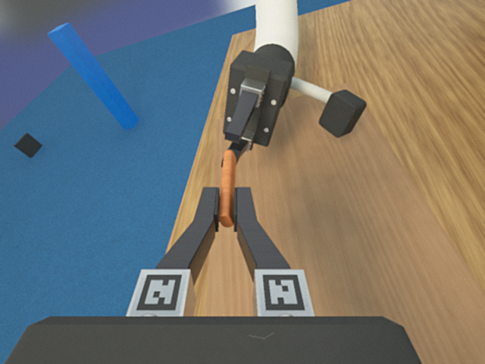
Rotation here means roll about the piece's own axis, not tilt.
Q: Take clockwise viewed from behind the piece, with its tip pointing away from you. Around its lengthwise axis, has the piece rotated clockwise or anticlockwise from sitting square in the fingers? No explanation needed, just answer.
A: Anticlockwise
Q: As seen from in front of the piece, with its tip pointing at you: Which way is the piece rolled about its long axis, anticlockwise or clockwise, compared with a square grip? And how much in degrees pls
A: Clockwise, 17°
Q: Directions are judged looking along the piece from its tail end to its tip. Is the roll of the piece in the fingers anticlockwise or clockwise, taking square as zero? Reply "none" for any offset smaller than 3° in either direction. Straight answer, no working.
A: Anticlockwise
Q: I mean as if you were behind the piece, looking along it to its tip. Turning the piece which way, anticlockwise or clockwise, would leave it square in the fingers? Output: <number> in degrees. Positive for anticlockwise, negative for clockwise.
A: -17
